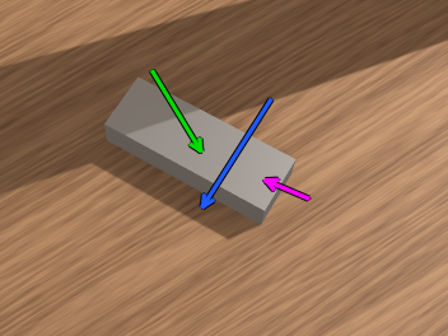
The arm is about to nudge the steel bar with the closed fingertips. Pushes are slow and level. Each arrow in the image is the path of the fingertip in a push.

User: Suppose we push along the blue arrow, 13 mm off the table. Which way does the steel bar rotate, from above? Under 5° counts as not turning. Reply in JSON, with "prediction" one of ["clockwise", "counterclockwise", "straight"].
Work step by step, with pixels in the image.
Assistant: The push goes from [270, 100] to [203, 206].
In the image, it goes mostly down.
The center of mass is at [198, 149].
The push's line passes right of the center of mass.
Pushing down, right of the center of mass, turns it clockwise.
Answer: {"prediction": "clockwise"}
